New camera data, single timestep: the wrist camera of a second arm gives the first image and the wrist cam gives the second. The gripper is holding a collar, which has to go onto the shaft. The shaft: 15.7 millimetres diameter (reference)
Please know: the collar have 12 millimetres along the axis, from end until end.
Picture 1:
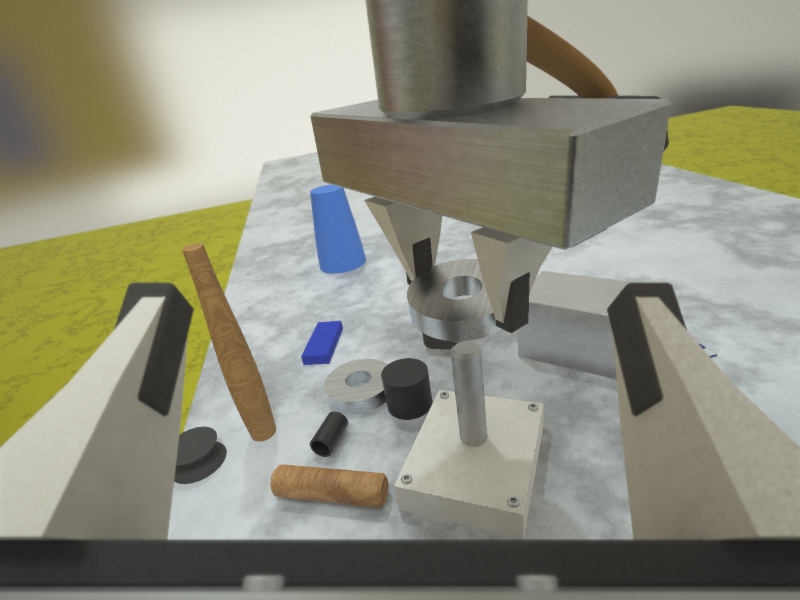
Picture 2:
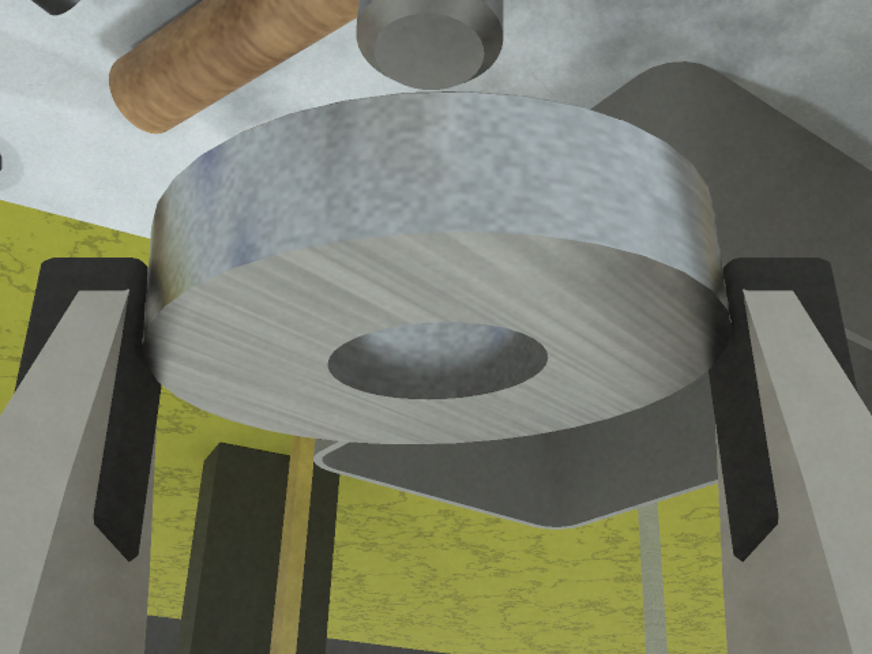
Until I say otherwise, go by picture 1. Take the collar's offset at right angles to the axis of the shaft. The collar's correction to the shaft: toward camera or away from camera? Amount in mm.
Away from camera, 1.1 mm.
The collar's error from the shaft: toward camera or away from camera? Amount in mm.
Toward camera, 1.1 mm.
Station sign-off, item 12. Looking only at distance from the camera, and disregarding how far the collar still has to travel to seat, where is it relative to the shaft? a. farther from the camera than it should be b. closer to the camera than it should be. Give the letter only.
b
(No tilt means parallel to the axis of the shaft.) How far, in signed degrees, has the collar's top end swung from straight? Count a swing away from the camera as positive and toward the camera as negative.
-7°
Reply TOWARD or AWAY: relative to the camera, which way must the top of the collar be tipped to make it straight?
AWAY
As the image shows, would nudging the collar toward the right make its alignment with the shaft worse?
Yes
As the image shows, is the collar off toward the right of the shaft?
Yes
